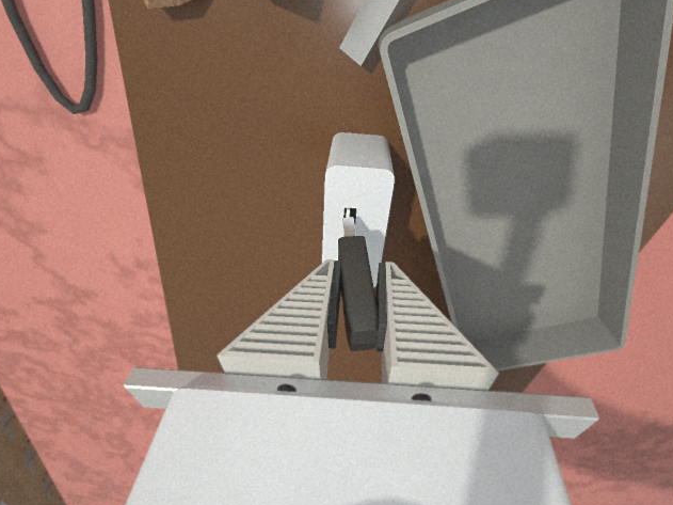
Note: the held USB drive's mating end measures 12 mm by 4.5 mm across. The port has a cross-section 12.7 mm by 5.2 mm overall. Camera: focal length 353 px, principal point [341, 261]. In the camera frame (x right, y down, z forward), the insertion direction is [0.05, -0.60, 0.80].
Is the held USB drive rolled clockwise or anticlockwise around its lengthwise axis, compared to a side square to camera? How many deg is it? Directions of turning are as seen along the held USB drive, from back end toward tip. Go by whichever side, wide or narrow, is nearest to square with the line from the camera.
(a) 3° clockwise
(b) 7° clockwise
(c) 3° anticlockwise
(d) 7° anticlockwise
b
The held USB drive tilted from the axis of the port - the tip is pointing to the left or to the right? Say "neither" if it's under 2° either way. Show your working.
Tip at [347, 227]
30 mm back along its center line: [356, 289]
If it were straight, that would be at [344, 273]
The difference has a component of 13.0 px to the right
At about 2.85 px/mm, that's 13.0 / 2.85 = 4.6 mm
Its back end leans asin(4.6 / 30) = 9° that way, so its tip points to the left
=> left
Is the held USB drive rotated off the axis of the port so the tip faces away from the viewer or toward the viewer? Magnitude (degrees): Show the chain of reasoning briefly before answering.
Tip at [347, 227]
30 mm back along its center line: [356, 289]
If it were straight, that would be at [344, 273]
The difference has a component of 18.4 px away from the viewer
At about 2.18 px/mm, that's 18.4 / 2.18 = 8.4 mm
Its back end leans asin(8.4 / 30) = 16° that way, so its tip points toward the viewer
=> 16° toward
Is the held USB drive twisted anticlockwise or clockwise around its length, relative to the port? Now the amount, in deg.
3° anticlockwise
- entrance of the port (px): [349, 221]
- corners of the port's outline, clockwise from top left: [344, 207], [357, 208], [354, 234], [342, 233]
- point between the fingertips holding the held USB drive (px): [359, 275]
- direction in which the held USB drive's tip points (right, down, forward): [-0.10, -0.80, 0.59]
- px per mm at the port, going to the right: 2.4
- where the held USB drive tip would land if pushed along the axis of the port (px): [347, 221]
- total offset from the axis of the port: 0.7 mm
